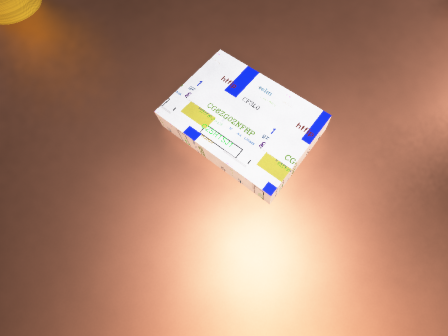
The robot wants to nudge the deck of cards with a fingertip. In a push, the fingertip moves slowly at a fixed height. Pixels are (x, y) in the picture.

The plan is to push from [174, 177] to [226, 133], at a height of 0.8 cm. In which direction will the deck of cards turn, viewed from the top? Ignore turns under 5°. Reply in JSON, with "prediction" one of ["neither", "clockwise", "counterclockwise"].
{"prediction": "neither"}
